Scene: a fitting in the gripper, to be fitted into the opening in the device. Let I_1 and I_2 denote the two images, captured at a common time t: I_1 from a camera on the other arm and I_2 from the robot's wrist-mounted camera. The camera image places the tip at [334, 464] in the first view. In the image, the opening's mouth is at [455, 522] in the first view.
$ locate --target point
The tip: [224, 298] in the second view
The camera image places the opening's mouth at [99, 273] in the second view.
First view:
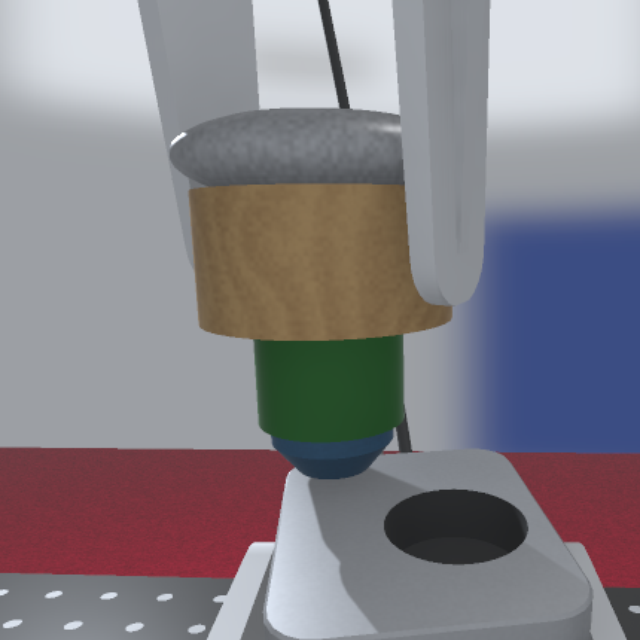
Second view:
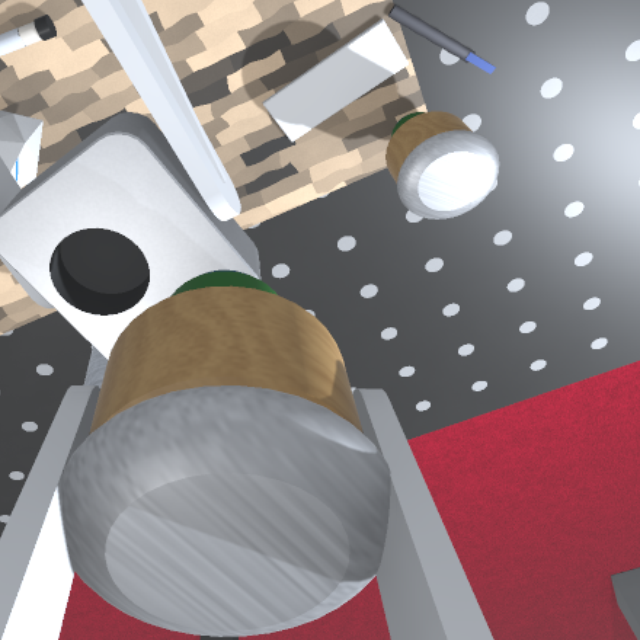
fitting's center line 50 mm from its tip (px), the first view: [324, 193]
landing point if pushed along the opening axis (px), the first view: [334, 472]
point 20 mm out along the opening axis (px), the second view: [79, 324]
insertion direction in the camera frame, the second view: [0.02, -0.40, 0.92]
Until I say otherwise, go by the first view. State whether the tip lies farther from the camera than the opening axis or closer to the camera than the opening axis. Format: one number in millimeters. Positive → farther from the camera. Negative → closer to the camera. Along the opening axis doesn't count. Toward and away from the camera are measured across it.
20.2
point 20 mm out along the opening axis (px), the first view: [455, 403]
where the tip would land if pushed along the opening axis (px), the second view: [224, 295]
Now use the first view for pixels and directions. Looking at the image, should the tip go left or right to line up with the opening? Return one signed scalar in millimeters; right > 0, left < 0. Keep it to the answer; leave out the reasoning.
20.6
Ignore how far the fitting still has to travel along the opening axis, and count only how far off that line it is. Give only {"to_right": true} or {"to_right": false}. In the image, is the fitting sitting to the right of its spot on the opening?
{"to_right": false}
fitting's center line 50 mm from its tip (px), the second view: [226, 488]
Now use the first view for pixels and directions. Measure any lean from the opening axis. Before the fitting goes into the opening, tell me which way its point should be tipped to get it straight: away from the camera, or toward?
Away
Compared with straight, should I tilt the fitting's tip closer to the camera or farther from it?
Farther from the camera.
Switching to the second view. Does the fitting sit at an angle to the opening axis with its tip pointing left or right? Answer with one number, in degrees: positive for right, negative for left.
-1
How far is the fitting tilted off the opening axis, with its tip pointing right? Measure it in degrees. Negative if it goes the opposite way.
-1
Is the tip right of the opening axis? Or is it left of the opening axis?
right
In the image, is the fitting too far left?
No
